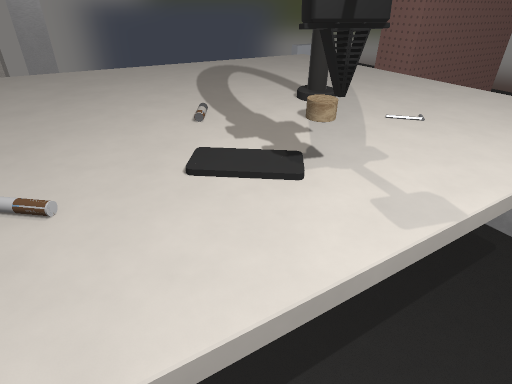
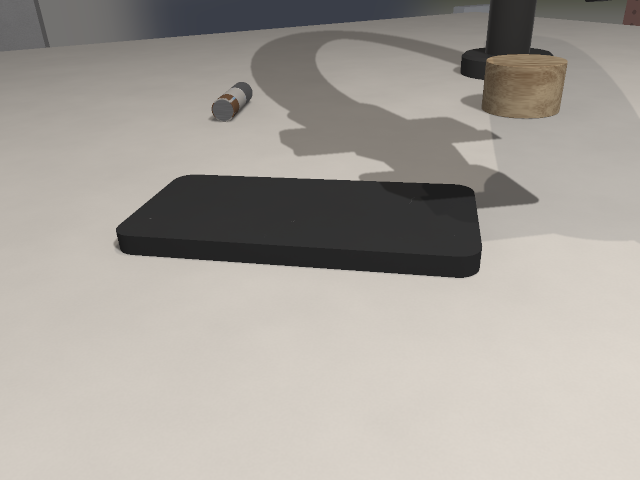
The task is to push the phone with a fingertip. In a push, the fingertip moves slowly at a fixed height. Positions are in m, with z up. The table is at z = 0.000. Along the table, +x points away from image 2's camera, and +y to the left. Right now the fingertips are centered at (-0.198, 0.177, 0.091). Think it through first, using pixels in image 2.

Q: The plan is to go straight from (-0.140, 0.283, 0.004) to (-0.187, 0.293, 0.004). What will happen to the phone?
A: Center of mass: (303, 217)
Path: (328, 173) to (308, 209)
The line of the push goes through the center of mass.
That leaves almost no lever to turn it.
Answer: It slides along with almost no turn.
